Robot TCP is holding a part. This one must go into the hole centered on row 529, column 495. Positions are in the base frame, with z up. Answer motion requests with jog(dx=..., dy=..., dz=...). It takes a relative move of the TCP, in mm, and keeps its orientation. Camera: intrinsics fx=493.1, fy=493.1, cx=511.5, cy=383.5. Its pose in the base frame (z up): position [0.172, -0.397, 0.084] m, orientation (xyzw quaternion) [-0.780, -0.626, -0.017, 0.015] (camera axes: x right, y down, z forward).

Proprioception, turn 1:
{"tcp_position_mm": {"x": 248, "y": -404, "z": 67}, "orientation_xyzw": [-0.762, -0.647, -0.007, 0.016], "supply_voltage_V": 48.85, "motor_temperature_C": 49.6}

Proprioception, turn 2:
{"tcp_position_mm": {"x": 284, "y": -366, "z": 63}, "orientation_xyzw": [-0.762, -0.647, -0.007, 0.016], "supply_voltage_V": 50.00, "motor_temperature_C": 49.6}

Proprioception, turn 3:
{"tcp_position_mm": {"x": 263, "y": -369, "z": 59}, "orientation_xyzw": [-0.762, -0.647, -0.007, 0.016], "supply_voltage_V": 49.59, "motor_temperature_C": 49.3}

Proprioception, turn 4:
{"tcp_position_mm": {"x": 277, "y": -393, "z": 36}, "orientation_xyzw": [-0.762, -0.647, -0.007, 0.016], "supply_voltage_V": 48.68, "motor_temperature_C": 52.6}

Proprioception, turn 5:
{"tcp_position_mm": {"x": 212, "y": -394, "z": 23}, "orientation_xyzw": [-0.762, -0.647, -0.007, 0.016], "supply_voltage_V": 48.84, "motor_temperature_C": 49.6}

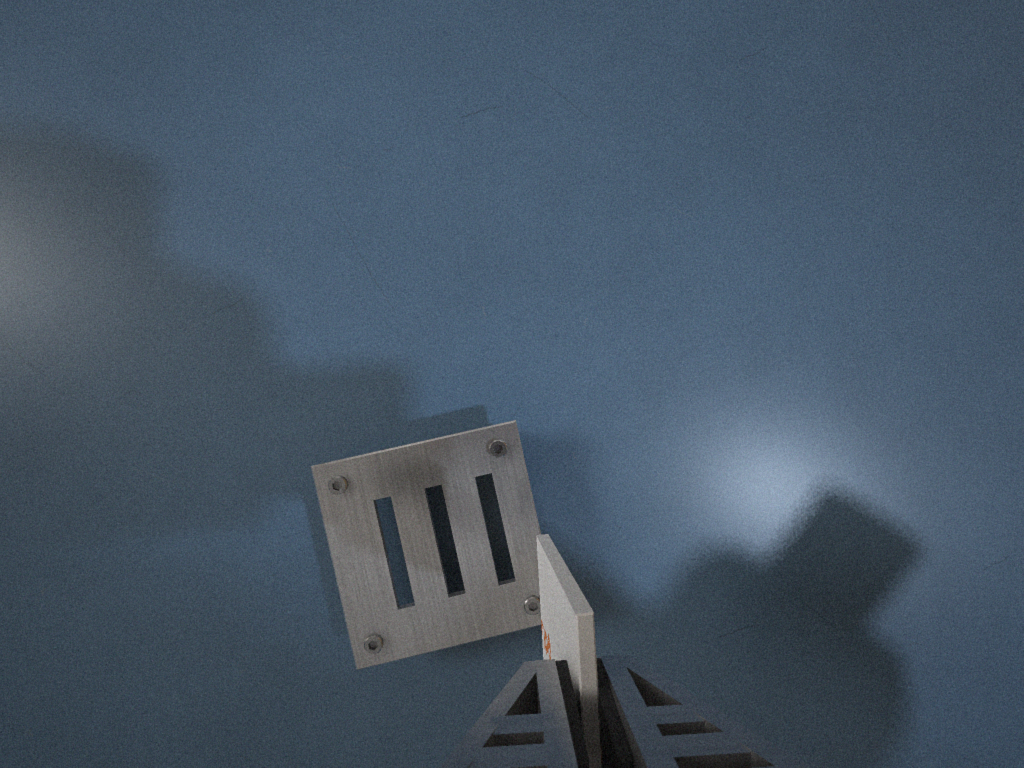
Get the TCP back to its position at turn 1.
jog(dx=36, dy=-10, dz=44)
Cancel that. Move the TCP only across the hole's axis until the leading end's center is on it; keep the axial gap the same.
jog(dx=-6, dy=-7, dz=0)
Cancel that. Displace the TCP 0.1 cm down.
jog(dx=0, dy=0, dz=-1)
